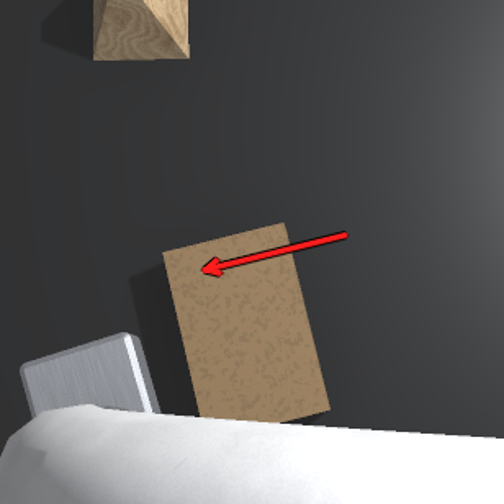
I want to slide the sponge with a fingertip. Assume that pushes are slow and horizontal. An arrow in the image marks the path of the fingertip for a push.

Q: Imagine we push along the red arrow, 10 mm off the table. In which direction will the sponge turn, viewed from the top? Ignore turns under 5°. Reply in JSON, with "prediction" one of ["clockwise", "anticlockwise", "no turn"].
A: {"prediction": "anticlockwise"}
